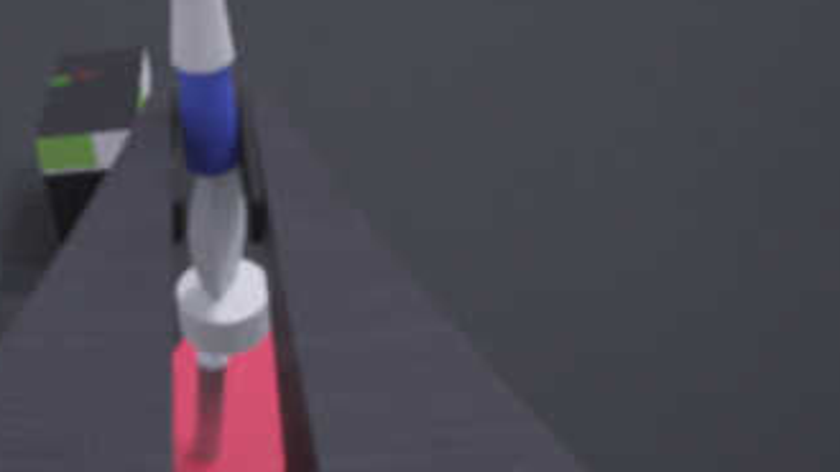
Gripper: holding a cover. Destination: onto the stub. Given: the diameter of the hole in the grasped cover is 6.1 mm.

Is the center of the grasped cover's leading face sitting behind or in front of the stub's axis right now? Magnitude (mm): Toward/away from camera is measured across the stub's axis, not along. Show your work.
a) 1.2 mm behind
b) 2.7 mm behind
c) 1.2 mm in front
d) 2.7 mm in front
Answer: Leading end at (226, 323), stub at (212, 357)
Gap along the axis ≈ 12.1 mm
Pushed straight on, it lands at (223, 369)
Its miss has a component of 11.2 px toward the viewer
Scale that way ≈ 4.15 px/mm
Offset = 11.2 / 4.15 = 2.7 mm
So: d
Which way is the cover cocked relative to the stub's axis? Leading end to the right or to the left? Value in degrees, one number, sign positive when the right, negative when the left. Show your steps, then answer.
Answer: Leading end at (226, 323)
50 mm back along its center line: (204, 71)
If it were straight, that would be at (240, 67)
The difference has a component of 35.7 px to the left
At about 7.37 px/mm, that's 35.7 / 7.37 = 4.8 mm
Its back end leans asin(4.8 / 50) = 6° that way, so its leading end points to the right
So: 6
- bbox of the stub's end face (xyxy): [196, 346, 228, 369]
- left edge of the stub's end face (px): (196, 356)
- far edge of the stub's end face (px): (213, 346)
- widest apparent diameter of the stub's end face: 31 px
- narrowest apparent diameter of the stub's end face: 23 px
